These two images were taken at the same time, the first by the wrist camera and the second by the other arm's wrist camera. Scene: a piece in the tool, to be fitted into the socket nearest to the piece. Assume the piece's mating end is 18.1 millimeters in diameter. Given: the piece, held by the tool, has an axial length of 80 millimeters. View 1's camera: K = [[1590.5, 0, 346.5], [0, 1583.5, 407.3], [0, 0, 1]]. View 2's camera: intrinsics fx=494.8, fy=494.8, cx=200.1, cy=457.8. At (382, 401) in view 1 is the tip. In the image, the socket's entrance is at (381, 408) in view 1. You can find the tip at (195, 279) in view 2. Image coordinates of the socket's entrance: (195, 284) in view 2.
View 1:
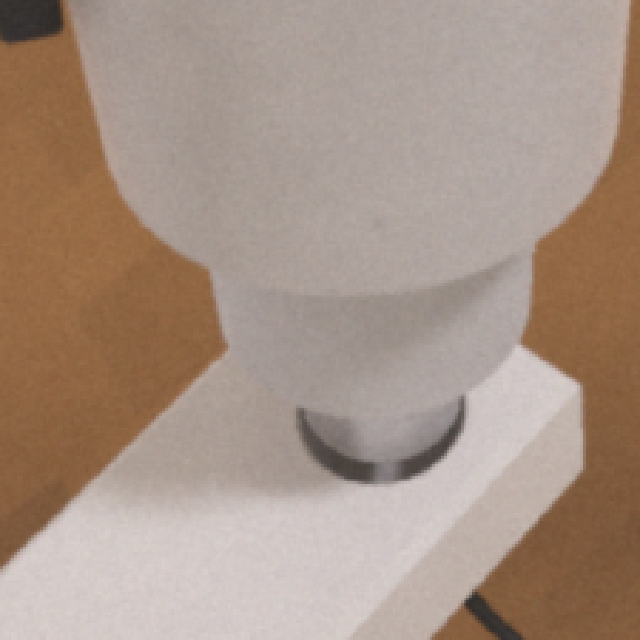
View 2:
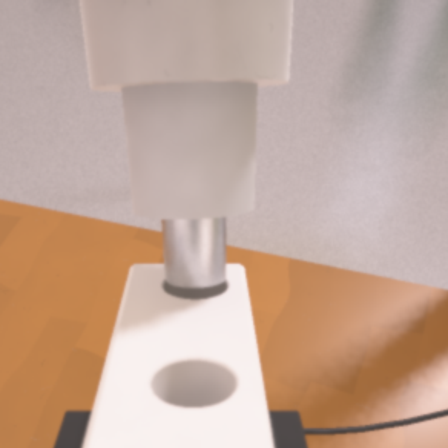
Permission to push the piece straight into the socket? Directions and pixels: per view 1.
No. Swing the piece's tail end 6 deg left and 6 deg to the near side, pivoting on its tip. Then guide it straight in.
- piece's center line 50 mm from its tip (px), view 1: (356, 67)
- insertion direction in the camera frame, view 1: [0.14, 0.50, 0.86]
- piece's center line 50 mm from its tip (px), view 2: (188, 63)
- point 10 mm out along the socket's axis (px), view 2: (195, 250)
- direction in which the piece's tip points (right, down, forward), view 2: [0.03, 0.82, 0.57]
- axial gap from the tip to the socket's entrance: 1.4 mm
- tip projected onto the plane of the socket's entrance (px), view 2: (195, 284)
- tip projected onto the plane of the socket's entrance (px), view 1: (383, 407)
